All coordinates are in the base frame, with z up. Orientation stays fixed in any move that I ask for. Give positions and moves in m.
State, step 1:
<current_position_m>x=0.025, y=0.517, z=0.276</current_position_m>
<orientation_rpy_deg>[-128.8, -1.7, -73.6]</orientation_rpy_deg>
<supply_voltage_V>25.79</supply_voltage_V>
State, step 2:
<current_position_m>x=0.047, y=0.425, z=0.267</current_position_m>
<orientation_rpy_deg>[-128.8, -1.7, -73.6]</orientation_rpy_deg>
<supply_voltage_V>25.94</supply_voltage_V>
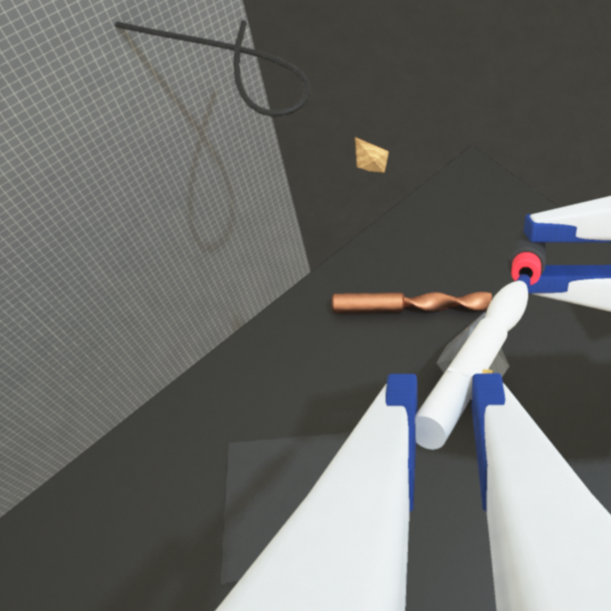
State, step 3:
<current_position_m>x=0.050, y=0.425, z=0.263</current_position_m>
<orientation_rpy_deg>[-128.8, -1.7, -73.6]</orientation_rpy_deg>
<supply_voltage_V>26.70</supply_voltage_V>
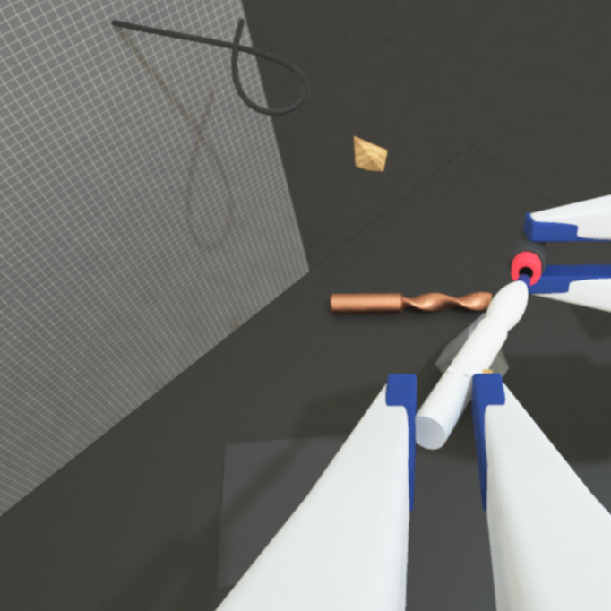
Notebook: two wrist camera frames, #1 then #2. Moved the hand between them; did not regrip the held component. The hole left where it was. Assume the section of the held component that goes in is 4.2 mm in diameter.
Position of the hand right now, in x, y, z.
x=0.050, y=0.425, z=0.263

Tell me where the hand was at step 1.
x=0.025, y=0.517, z=0.276
